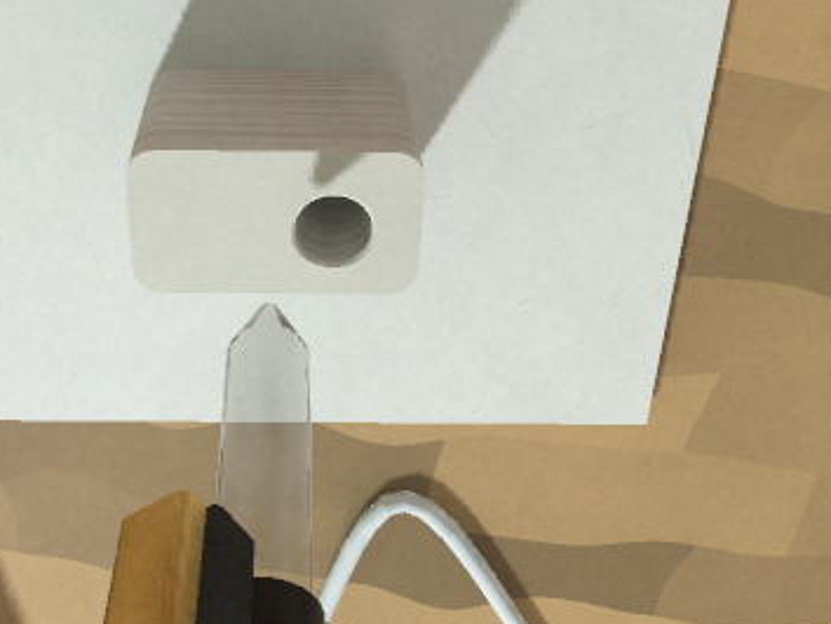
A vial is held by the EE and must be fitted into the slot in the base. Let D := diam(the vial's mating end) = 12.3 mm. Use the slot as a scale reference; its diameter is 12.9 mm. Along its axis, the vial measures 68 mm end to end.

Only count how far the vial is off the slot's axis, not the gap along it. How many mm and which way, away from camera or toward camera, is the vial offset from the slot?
6.2 mm away from the camera.
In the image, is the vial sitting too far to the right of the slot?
No
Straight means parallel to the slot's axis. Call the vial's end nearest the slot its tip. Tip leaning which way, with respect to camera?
Toward the camera.
